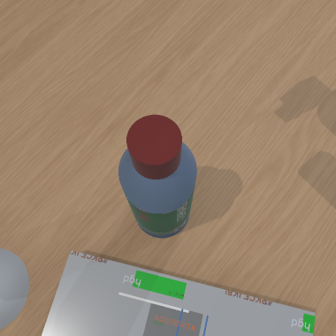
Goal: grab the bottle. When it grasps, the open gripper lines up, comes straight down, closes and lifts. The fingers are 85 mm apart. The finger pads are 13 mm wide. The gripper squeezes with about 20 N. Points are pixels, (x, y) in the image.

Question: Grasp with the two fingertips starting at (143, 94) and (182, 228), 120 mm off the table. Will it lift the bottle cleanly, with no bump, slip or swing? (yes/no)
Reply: yes
